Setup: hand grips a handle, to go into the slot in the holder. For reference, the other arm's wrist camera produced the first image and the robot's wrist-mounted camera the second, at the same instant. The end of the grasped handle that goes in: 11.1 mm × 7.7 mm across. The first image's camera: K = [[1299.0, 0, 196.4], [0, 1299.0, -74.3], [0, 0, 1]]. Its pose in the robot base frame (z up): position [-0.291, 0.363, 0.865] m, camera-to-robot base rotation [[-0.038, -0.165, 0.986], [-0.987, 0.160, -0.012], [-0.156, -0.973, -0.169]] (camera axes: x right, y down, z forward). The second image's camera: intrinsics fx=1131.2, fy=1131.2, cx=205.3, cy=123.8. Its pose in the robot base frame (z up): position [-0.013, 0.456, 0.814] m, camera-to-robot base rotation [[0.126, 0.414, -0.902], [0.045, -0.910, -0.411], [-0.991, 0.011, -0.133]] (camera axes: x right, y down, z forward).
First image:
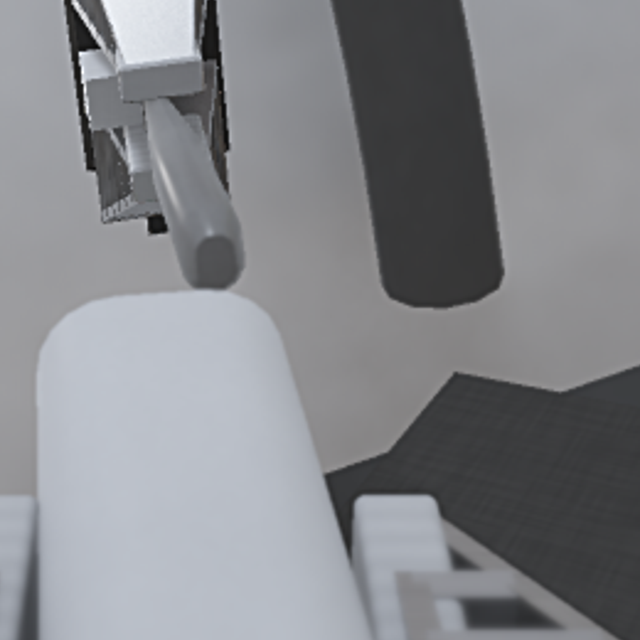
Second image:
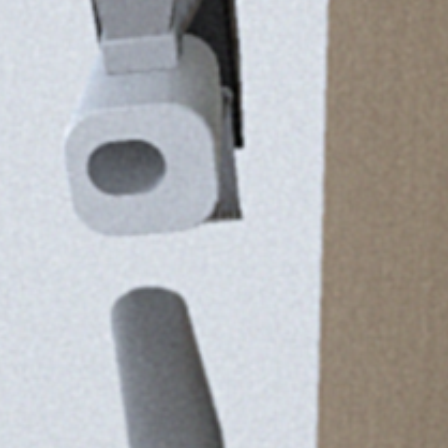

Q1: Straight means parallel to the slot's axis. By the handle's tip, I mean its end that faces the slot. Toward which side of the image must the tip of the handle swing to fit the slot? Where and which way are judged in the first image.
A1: Left

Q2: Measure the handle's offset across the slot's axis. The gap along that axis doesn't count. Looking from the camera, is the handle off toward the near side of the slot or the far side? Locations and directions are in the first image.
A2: Far side

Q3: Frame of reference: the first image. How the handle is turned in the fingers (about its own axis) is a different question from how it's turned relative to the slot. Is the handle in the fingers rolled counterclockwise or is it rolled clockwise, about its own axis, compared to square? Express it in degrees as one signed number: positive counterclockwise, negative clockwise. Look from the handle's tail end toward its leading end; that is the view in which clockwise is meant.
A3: 0

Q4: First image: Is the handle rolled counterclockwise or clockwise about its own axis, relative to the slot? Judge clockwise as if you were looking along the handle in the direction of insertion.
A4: Clockwise

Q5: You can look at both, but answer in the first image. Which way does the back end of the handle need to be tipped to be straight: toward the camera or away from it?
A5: The back end needs to be tipped toward the camera.

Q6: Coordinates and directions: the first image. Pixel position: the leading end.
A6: (216, 261)

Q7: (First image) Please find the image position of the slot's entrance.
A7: (150, 386)

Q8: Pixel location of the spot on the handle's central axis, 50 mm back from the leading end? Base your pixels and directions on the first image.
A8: (167, 136)

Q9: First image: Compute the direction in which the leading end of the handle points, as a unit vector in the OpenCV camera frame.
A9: [0.13, 0.13, -0.98]

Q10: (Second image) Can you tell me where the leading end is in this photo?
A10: (146, 300)

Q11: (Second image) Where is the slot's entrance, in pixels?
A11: (126, 167)

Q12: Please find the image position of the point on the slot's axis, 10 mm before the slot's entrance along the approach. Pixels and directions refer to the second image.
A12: (120, 193)

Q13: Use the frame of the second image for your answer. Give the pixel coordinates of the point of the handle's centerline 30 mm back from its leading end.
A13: (171, 417)

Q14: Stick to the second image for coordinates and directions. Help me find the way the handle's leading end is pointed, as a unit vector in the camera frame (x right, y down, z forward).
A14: [-0.15, -0.32, 0.94]

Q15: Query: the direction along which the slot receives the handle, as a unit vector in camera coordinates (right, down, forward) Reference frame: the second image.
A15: [0.02, -0.35, 0.93]

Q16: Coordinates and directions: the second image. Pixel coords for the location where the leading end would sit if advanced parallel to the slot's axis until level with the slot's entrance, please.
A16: (158, 220)

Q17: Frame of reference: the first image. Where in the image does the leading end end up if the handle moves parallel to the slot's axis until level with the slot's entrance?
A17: (254, 413)

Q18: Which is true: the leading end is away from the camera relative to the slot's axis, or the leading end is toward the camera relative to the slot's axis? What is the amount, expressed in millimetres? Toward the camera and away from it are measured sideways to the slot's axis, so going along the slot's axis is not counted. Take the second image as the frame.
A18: Away, 8 mm
